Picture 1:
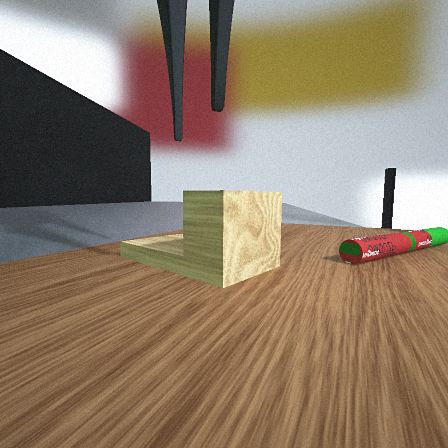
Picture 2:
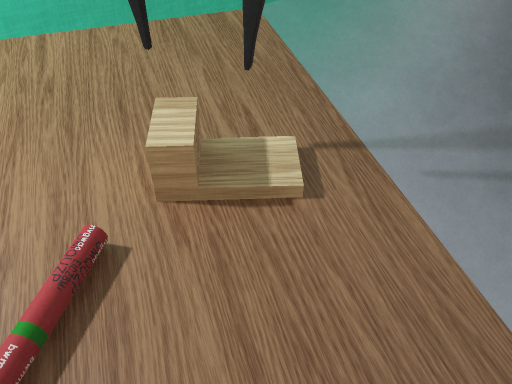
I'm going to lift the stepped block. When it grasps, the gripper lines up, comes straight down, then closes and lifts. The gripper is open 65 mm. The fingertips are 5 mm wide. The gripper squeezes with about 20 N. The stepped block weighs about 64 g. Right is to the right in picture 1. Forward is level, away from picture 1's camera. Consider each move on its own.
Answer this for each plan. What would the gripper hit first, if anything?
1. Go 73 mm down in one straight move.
The stepped block
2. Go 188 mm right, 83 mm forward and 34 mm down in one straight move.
Nothing
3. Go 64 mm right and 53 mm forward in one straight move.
Nothing
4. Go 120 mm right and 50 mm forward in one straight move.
Nothing
